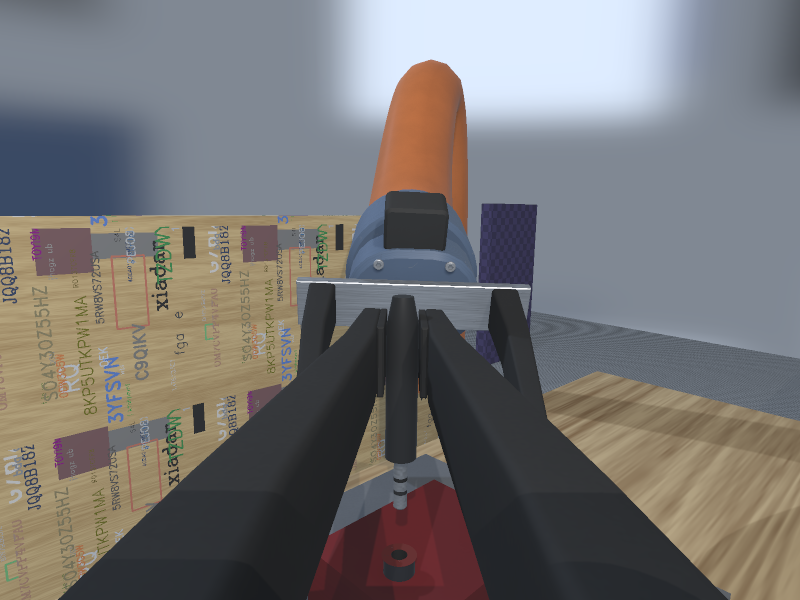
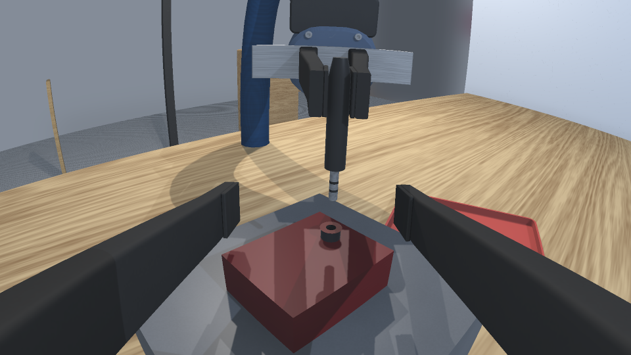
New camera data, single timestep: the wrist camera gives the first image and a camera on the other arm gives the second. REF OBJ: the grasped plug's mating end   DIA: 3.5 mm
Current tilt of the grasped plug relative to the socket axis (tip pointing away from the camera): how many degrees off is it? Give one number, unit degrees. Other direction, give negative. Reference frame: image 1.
-1
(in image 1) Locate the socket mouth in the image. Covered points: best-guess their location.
(399, 554)
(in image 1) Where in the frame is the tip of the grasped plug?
(399, 507)
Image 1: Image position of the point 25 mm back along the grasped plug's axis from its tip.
(401, 415)
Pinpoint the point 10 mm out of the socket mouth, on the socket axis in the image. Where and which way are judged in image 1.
(399, 519)
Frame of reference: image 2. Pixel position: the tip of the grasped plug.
(332, 200)
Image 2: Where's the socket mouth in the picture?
(331, 227)
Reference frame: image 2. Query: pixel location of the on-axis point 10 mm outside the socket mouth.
(332, 206)
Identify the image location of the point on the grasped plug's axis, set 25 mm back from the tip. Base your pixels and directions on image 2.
(336, 139)
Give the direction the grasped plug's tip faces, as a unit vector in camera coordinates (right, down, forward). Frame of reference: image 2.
[-0.03, 0.91, 0.41]
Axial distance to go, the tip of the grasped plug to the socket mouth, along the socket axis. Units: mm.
13.2 mm
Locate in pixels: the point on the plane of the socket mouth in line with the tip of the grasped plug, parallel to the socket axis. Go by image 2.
(331, 228)
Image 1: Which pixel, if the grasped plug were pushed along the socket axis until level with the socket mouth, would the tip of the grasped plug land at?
(399, 553)
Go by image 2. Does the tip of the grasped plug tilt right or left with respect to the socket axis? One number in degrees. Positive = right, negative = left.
0
